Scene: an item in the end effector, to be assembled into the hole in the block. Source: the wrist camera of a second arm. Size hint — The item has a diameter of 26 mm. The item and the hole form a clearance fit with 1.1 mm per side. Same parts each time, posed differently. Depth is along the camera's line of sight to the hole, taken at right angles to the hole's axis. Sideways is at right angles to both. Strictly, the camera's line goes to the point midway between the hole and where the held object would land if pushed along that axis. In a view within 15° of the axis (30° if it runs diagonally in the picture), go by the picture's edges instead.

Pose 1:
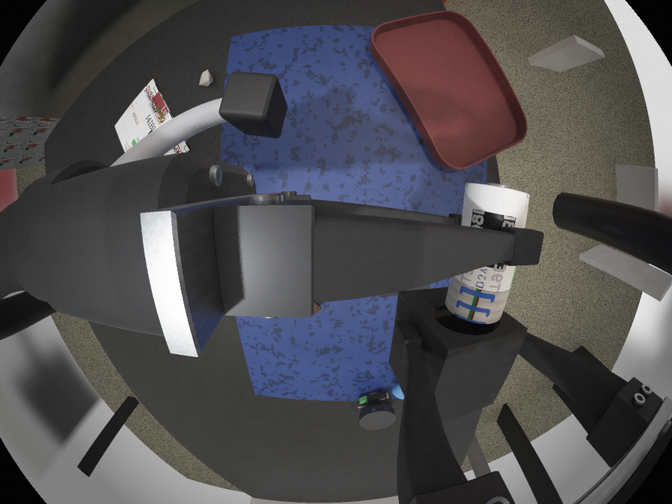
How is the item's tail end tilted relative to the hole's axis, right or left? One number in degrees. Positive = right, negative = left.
3

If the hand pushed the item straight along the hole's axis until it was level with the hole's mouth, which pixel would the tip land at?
(471, 314)

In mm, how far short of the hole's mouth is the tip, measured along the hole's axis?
2.8 mm

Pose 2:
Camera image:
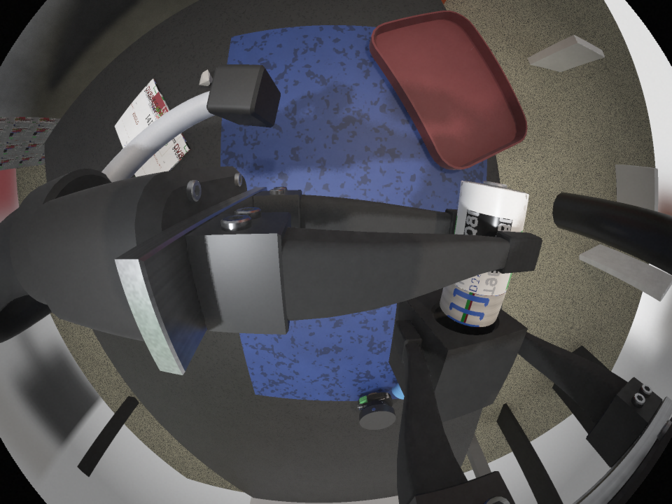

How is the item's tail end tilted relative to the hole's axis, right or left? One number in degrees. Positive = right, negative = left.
4

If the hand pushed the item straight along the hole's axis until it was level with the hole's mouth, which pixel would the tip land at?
(466, 315)

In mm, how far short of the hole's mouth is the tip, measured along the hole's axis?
3.2 mm

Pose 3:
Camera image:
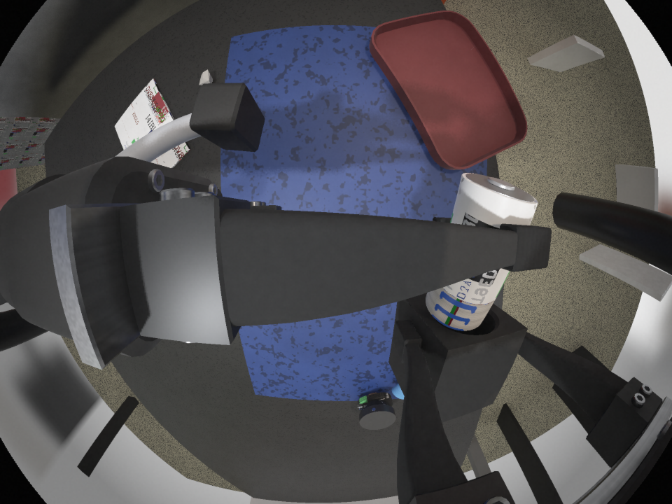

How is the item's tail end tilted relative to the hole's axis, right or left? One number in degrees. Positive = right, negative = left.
12

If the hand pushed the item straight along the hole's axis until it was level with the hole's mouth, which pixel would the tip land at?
(452, 317)

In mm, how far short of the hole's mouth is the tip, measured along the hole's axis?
5.1 mm

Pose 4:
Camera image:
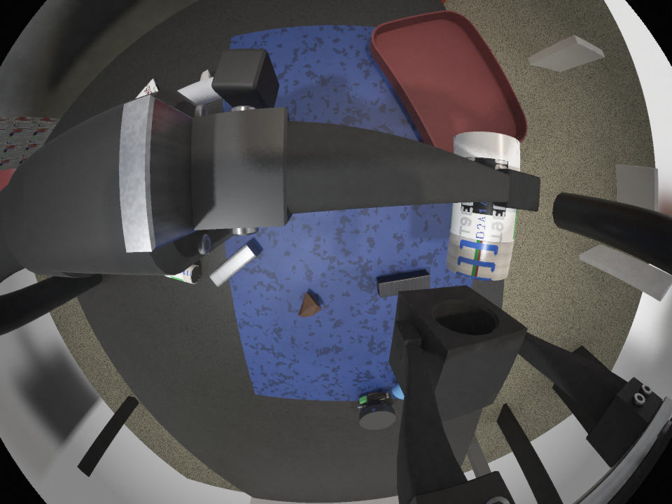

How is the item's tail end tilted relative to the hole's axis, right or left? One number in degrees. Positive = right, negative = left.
0

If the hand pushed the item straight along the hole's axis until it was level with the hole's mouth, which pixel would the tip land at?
(466, 315)

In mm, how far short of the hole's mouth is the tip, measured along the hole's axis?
20.5 mm

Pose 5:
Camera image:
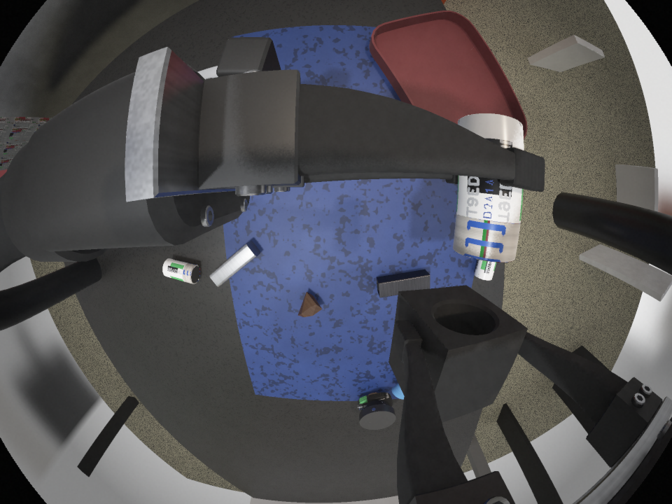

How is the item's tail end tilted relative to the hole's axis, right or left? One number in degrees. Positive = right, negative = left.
0

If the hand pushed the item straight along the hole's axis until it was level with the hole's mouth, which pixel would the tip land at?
(471, 315)

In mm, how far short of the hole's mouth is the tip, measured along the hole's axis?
27.3 mm
